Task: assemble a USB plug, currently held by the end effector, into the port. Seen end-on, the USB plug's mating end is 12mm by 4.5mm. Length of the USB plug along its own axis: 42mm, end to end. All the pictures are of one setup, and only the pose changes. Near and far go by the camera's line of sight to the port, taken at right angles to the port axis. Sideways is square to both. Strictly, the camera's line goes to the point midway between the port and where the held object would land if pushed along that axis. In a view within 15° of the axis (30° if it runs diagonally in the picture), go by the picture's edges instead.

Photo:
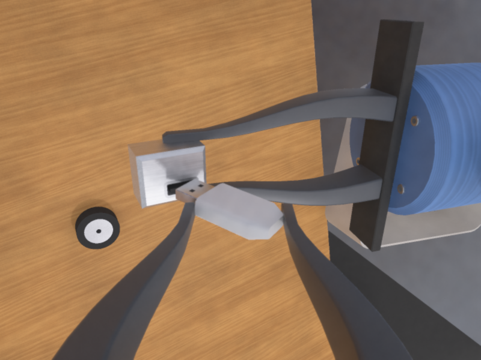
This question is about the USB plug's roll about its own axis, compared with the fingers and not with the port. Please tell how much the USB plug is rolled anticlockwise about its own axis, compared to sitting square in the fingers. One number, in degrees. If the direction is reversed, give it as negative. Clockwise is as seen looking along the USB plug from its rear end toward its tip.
-7

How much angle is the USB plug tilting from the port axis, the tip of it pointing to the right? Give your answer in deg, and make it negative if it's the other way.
-23

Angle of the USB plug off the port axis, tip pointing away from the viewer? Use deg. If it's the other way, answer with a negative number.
-21

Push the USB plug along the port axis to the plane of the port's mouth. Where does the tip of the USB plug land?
x=181, y=183

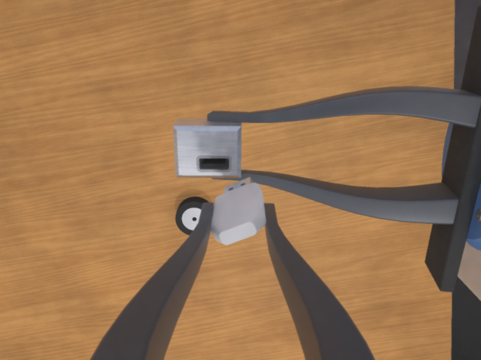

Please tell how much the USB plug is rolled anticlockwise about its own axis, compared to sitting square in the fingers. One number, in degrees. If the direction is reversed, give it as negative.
+23

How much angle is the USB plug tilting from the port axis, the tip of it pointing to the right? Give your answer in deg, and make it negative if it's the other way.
+1

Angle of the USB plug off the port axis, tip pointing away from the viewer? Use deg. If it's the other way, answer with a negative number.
0

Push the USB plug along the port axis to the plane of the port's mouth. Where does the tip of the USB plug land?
x=239, y=183

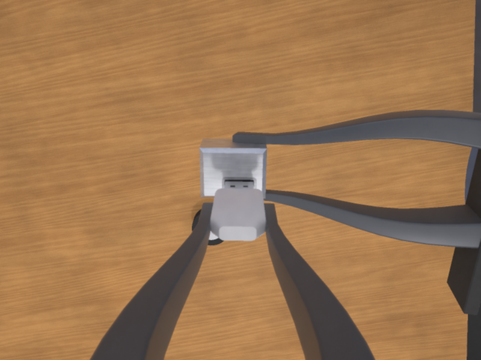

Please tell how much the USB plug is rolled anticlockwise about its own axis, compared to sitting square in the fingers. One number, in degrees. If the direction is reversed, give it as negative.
0

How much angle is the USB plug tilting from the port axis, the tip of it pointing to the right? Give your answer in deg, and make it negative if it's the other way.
0

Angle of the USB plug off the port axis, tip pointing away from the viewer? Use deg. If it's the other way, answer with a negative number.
0

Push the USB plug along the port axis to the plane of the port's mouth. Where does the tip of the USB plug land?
x=239, y=185

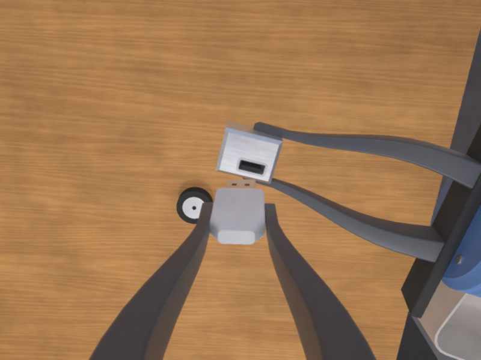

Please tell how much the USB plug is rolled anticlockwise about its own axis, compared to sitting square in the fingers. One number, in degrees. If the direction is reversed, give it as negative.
0

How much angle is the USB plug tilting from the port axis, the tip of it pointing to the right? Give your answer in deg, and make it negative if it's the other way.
+2

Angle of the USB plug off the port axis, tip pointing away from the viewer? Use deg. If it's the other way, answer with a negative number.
-3

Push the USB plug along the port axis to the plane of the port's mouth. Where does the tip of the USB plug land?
x=241, y=164

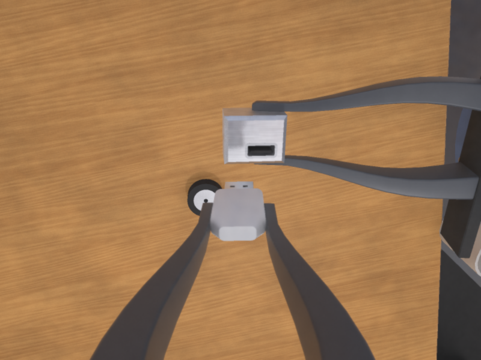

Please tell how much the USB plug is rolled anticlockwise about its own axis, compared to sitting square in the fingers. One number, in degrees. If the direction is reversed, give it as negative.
+2

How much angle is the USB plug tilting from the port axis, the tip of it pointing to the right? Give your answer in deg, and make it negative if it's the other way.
+5

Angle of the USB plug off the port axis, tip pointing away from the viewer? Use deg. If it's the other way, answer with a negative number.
+5

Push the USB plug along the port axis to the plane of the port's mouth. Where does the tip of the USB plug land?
x=235, y=170

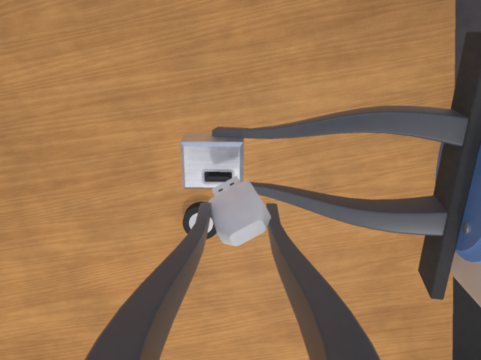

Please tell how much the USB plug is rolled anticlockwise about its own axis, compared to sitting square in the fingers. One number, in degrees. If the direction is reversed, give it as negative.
+26

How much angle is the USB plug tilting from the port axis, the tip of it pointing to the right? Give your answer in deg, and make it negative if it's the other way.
-12

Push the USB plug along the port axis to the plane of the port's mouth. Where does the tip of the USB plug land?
x=227, y=176

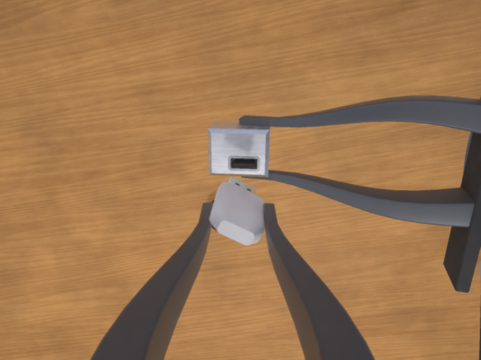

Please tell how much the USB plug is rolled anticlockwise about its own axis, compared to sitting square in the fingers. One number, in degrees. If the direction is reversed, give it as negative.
-26

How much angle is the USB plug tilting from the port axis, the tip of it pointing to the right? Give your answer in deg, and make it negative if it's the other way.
-2

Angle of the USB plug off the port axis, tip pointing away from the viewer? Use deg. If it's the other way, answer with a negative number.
0

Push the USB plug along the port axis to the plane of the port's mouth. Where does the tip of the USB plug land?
x=244, y=172

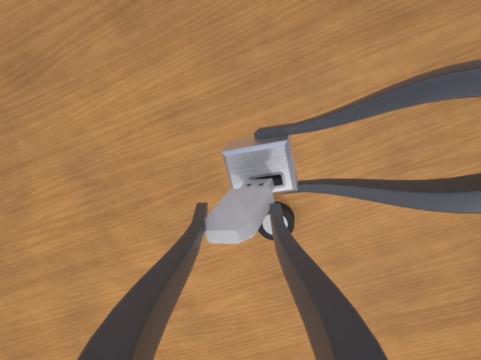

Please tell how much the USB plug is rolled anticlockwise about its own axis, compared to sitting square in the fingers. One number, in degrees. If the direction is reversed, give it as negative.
+13

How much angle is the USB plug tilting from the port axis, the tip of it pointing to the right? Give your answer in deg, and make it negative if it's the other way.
+11

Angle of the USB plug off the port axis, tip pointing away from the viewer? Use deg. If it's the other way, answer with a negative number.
-5

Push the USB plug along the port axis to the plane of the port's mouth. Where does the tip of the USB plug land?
x=260, y=182
